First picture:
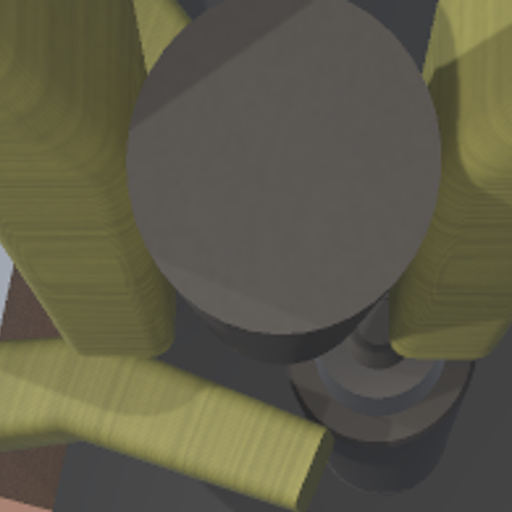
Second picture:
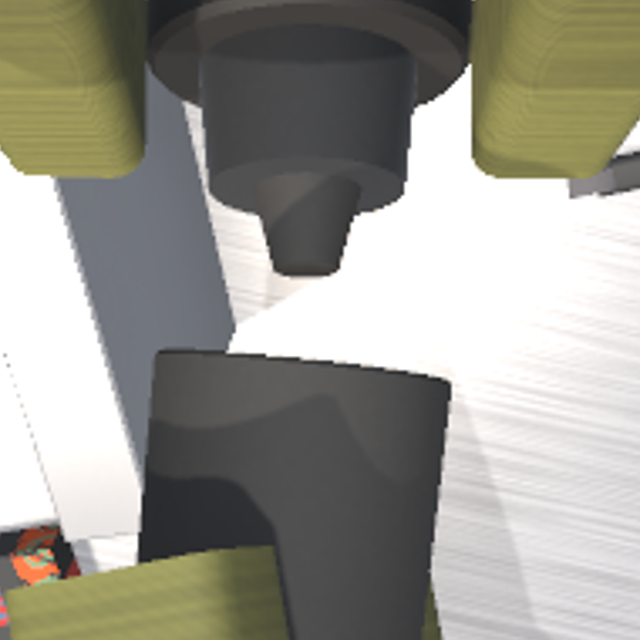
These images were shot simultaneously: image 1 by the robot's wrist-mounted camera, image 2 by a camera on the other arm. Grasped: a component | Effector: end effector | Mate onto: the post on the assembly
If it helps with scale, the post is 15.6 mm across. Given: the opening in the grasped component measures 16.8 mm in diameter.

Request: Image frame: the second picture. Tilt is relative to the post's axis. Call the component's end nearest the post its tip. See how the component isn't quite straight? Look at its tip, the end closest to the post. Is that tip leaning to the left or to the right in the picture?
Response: Right

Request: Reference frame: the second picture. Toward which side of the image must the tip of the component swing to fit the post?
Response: Left

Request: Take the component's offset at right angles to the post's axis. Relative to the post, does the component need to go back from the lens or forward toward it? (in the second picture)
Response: Back from the lens, 10 mm.

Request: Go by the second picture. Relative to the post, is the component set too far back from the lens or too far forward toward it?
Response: Too far forward toward the lens, 10 mm.

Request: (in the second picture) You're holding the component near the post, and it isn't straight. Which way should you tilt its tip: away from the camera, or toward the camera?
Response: away

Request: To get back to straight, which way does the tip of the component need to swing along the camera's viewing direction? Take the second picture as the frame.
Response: Away from the camera
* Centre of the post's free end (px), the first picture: [379, 321]
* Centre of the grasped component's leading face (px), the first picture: [282, 263]
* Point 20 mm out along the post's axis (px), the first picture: [377, 271]
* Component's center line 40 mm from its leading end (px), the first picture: [283, 186]
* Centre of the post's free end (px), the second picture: [306, 269]
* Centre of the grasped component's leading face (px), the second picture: [303, 366]
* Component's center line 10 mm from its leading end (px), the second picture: [287, 522]
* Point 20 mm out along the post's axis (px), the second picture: [303, 551]
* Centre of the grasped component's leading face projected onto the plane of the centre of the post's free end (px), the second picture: [305, 227]
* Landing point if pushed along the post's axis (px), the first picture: [289, 286]

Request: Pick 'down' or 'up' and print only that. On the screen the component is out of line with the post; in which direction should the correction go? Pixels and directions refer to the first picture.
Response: down

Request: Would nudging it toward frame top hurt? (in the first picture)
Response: Yes
